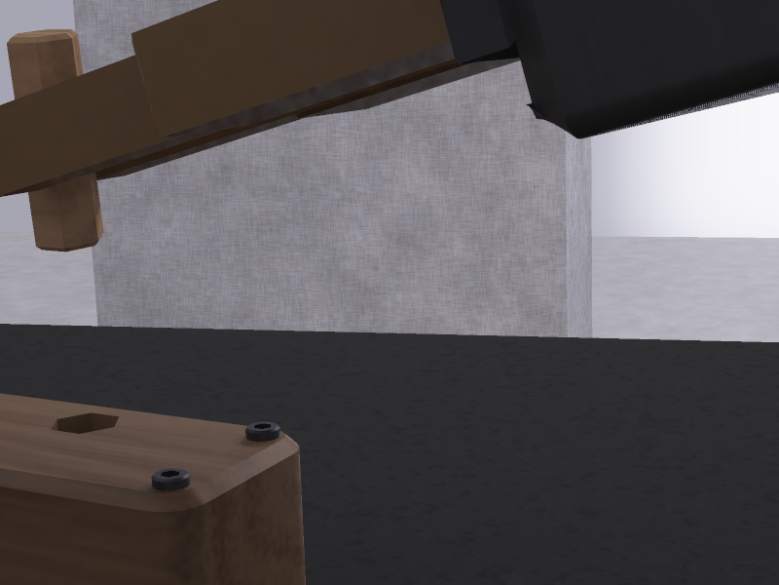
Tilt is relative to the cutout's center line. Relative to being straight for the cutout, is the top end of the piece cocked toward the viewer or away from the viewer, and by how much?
Toward the viewer, 4°
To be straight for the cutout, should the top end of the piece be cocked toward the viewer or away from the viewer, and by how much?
Away from the viewer, 4°
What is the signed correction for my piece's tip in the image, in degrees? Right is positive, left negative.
-3°
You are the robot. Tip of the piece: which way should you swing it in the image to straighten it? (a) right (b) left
b
